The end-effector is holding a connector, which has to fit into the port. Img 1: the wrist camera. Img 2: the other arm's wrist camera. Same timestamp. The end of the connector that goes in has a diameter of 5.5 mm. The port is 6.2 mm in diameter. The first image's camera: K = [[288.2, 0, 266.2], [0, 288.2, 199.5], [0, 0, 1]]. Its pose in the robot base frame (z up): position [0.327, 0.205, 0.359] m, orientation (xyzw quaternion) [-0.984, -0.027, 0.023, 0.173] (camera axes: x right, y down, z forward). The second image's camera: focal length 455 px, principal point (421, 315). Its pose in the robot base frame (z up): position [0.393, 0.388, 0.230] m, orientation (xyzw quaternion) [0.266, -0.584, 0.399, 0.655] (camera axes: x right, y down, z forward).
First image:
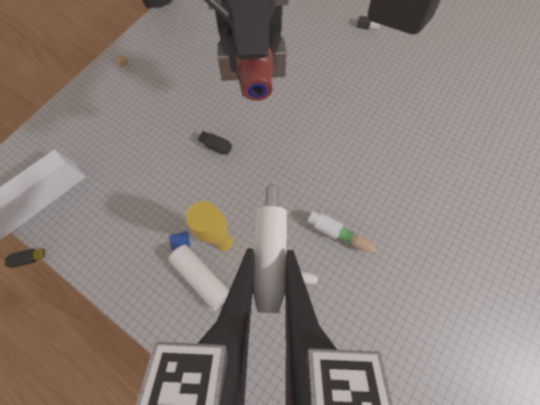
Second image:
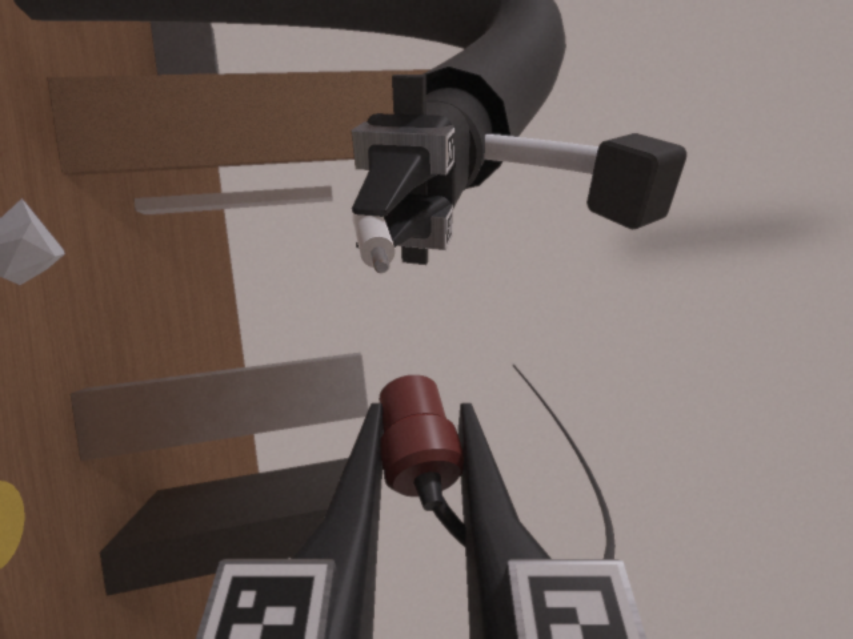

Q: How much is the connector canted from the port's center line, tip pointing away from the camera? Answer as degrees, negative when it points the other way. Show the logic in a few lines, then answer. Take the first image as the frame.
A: If it were straight, the connector would be seen about 66° from end-on
It's seen about 67° from end-on
Its back end leans 67 - 66 = 1° away from the camera, so its tip points toward the camera
Answer: -1

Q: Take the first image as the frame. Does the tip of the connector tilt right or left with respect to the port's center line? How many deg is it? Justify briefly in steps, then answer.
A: Tip at (272, 186)
50 mm back along its center line: (268, 312)
If it were straight, that would be at (284, 312)
The difference has a component of 16.0 px left
At about 2.75 px/mm, that's 16.0 / 2.75 = 5.8 mm
Its back end leans asin(5.8 / 50) = 7° that way, so its tip points right
Answer: right, 7 degrees

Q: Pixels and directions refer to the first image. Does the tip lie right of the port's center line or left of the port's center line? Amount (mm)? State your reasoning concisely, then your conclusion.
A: Tip at (272, 186), port at (257, 90)
Gap along the axis ≈ 51.7 mm
Pushed straight in, it lands at (263, 90)
Its miss has a component of 6.3 px right
Scale that way ≈ 2.04 px/mm
Offset = 6.3 / 2.04 = 3.1 mm
Answer: right, 3.1 mm
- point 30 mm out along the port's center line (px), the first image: (261, 143)
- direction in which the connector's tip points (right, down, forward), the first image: [0.04, -0.94, 0.34]
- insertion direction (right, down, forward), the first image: [-0.08, -0.93, 0.36]
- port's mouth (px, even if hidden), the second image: (408, 393)
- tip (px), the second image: (382, 267)
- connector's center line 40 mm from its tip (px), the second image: (368, 220)
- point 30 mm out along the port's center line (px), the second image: (391, 316)
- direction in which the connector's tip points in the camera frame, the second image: [0.21, 0.56, -0.80]
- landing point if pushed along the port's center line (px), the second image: (408, 385)
